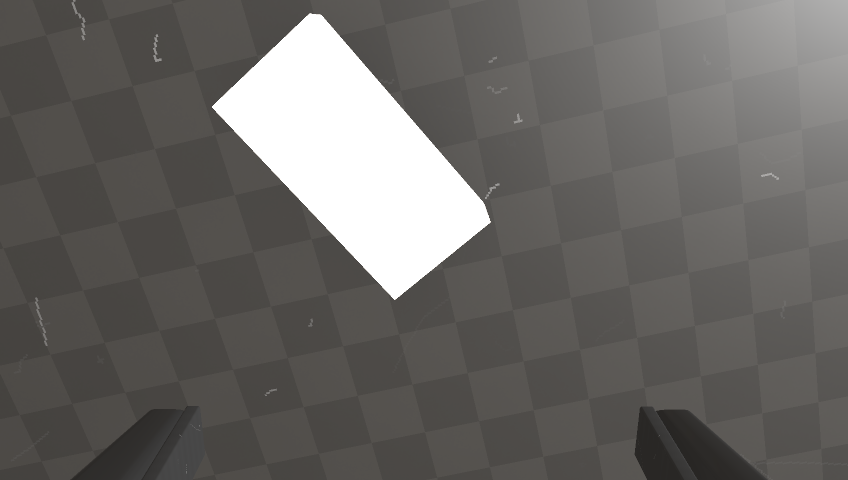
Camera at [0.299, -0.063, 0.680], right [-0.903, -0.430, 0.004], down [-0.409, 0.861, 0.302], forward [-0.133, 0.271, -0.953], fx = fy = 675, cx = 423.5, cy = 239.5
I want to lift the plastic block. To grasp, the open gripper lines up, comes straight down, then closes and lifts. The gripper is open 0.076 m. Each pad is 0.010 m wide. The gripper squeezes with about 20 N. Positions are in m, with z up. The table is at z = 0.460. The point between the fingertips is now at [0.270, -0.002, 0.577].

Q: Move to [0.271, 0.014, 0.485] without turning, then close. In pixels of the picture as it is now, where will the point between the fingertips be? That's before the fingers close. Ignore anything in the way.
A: [396, 300]

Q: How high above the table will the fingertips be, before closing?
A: 0.025 m

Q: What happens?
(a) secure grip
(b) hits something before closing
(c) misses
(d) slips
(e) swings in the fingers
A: c

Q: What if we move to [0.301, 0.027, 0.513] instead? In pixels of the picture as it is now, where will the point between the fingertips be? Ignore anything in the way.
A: [274, 336]

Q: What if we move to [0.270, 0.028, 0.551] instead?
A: [363, 468]

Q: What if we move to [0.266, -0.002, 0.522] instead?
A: [435, 313]
